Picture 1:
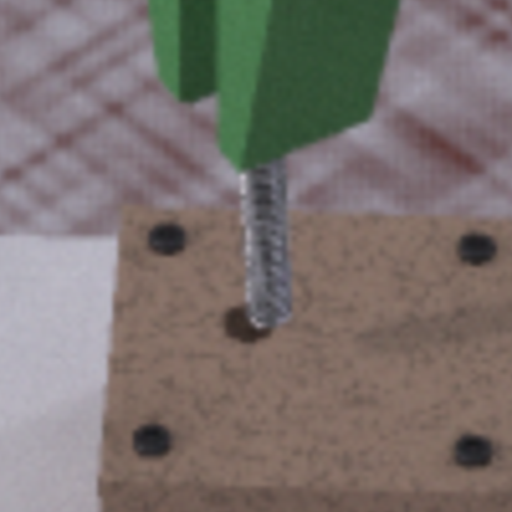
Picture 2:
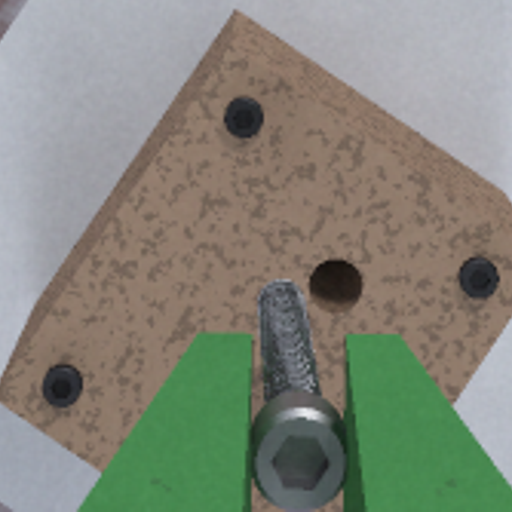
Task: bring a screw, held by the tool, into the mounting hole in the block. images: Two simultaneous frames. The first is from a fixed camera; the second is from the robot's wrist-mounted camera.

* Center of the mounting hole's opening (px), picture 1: (248, 323)
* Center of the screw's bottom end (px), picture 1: (270, 313)
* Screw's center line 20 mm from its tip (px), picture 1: (263, 177)
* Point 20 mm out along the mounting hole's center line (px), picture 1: (247, 191)
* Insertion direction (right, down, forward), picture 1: [-0.02, 0.61, 0.79]
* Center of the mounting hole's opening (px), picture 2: (335, 286)
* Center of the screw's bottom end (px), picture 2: (281, 301)
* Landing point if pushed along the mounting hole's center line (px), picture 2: (280, 278)
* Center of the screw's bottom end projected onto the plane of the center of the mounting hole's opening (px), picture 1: (270, 359)

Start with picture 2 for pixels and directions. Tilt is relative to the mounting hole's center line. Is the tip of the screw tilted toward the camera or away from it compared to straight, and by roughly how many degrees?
Away from the camera, 2°

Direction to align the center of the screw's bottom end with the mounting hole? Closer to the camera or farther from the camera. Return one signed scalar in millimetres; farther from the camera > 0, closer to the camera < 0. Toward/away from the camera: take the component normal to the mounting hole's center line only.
1.4

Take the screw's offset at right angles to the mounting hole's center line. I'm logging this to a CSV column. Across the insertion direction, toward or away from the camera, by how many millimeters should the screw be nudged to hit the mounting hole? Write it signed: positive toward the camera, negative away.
-1.4

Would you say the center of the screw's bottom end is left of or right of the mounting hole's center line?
Left

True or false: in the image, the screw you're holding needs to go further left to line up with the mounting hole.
False

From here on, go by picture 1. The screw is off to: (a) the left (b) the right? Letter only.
b
